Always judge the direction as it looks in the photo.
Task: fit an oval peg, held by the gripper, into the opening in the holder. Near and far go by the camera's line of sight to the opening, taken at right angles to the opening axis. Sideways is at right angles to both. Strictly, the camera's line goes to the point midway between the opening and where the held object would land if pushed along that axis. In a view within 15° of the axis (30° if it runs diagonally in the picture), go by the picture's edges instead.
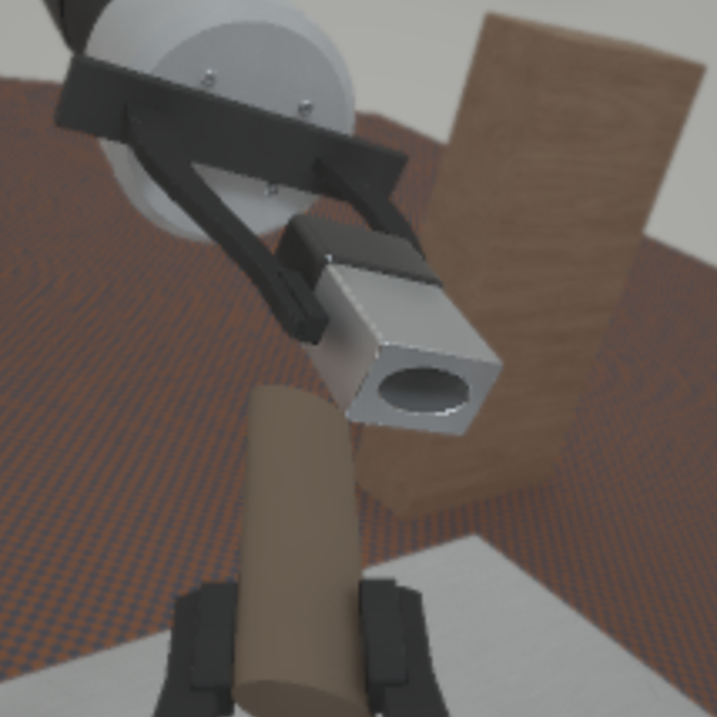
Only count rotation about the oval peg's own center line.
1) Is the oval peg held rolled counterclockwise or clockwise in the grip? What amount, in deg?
clockwise, 25°
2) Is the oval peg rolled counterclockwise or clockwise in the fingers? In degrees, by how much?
clockwise, 25°
